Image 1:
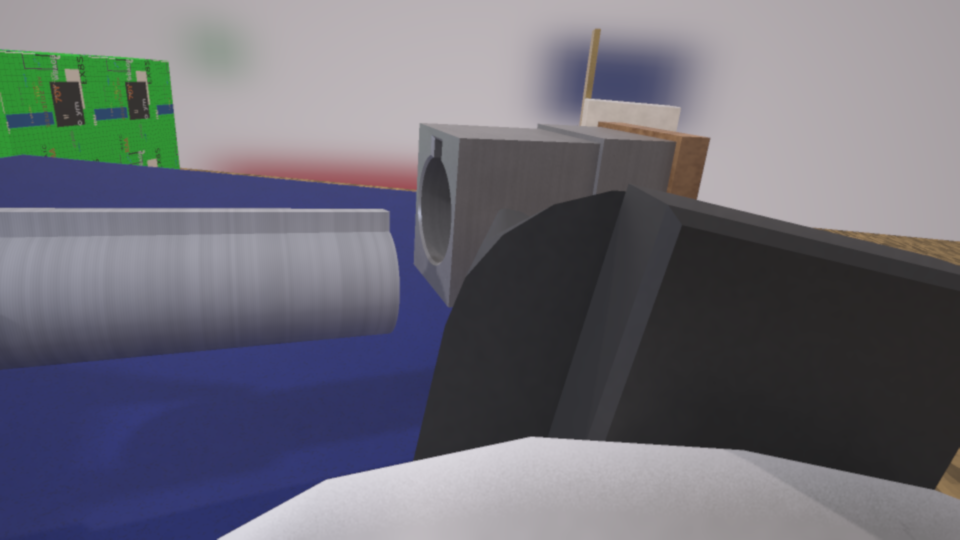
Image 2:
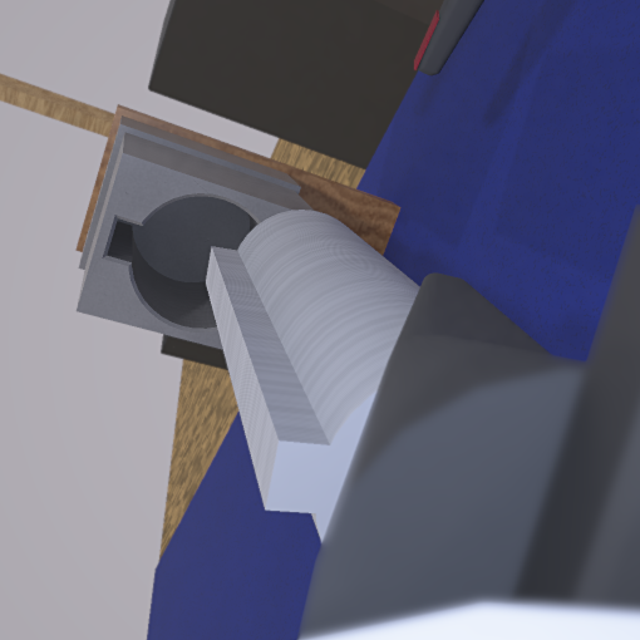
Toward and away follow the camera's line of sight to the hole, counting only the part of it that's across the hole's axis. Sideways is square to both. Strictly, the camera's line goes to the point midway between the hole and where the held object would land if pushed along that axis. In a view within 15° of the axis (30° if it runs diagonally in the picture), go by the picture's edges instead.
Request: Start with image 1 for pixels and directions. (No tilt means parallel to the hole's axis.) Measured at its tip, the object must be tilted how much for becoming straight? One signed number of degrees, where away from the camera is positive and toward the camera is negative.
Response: -2°
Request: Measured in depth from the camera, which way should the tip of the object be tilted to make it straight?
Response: Toward the camera
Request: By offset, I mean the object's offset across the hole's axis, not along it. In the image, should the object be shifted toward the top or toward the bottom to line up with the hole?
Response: Toward the top
